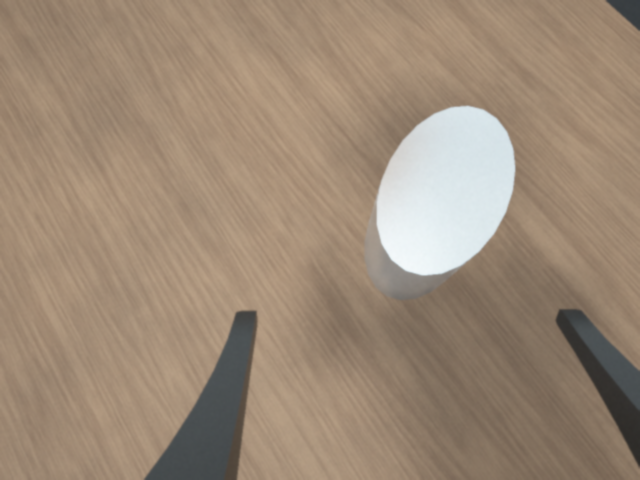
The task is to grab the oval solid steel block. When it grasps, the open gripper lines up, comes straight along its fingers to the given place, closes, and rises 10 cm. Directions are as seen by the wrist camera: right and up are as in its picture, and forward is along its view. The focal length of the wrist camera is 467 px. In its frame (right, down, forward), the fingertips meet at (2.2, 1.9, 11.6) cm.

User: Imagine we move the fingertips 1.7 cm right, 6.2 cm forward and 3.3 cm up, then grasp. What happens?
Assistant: It's held firmly, and lifts cleanly.
